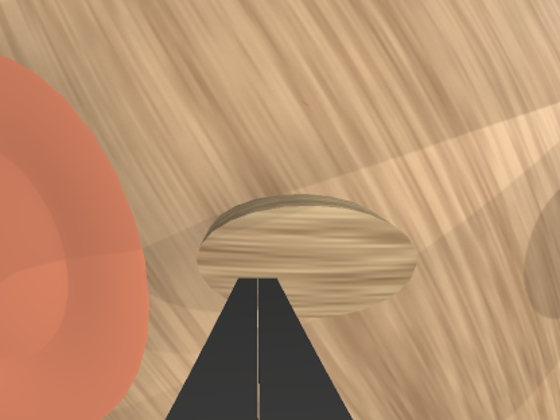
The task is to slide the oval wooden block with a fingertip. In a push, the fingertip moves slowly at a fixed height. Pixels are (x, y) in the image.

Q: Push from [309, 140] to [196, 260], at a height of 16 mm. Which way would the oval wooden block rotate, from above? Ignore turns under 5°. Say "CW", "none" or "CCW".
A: CCW
